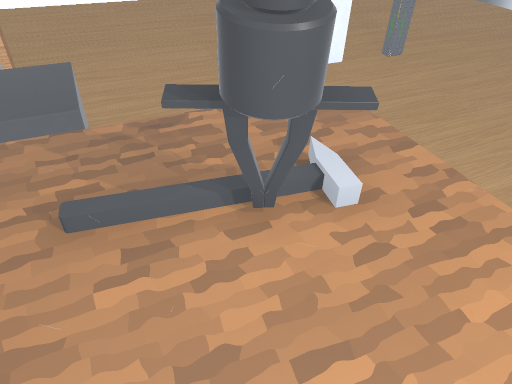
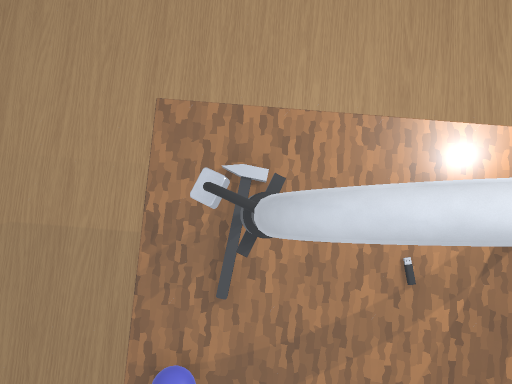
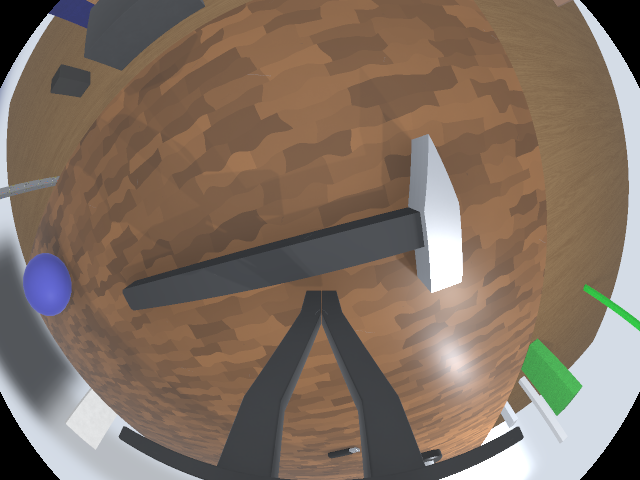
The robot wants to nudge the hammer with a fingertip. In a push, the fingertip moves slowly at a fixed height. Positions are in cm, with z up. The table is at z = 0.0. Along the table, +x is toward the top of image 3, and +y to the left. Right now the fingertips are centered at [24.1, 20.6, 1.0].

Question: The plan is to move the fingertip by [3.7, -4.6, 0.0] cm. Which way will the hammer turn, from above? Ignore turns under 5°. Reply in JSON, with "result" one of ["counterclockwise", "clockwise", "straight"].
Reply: {"result": "clockwise"}

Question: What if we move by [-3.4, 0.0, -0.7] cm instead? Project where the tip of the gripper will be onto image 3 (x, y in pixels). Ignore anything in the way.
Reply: [321, 332]
